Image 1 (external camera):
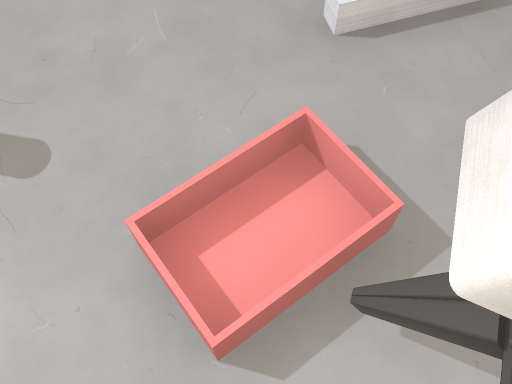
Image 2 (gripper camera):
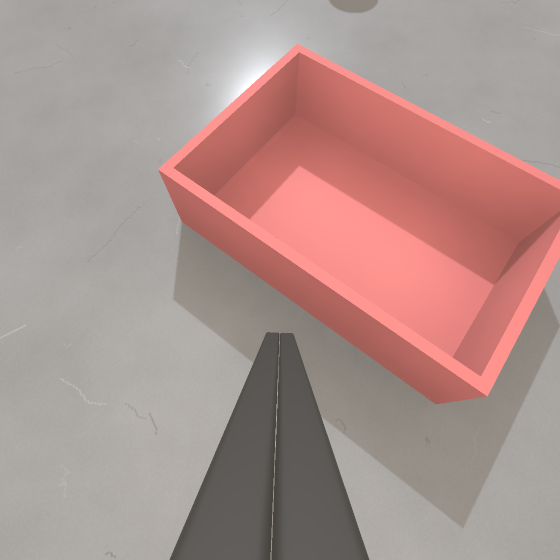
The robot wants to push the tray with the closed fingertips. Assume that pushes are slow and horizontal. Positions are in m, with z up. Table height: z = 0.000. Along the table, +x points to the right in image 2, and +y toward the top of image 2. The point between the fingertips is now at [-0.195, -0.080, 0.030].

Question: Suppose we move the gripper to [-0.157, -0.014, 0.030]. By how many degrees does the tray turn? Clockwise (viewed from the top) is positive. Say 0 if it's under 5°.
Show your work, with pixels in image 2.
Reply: The push goes from [279, 347] to [375, 180].
In image 2, it goes mostly up.
The center of mass is at [358, 217]. Projected to the push's height, it's at [367, 193].
The push's line passes through the center of mass.
Pushing up, through the center of mass, slides it with almost no turn.
Answer: 0

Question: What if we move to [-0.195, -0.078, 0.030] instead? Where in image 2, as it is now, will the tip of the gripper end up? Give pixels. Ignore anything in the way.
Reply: [279, 342]

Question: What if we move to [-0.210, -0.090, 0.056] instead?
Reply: [219, 366]

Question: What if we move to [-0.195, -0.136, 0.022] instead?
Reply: [278, 547]

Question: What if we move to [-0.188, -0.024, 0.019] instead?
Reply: [294, 217]

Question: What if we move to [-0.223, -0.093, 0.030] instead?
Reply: [187, 389]

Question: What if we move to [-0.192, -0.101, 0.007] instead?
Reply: [285, 418]
